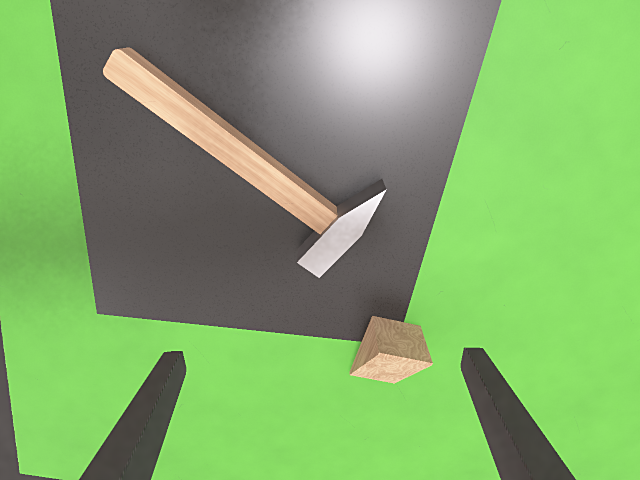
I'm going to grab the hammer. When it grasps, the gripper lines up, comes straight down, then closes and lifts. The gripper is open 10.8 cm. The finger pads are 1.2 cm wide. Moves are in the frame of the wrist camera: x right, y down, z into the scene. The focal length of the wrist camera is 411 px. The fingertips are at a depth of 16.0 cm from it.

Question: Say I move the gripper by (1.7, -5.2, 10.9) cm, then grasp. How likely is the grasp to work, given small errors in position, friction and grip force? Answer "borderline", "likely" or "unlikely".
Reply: unlikely

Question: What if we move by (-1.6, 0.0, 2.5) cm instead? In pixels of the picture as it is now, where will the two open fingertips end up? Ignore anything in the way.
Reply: (168, 343) and (407, 340)

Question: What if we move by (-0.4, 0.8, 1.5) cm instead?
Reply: (187, 369) and (441, 366)

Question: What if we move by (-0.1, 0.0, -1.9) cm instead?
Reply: (164, 376) and (479, 372)

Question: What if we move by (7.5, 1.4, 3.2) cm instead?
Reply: (367, 370) and (599, 367)

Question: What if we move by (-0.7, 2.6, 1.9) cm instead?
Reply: (182, 407) and (430, 404)

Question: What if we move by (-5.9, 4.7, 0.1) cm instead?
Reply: (34, 479) and (310, 476)

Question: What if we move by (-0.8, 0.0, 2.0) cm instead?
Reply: (182, 346) and (428, 343)

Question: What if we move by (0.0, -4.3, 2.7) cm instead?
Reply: (204, 249) and (441, 245)
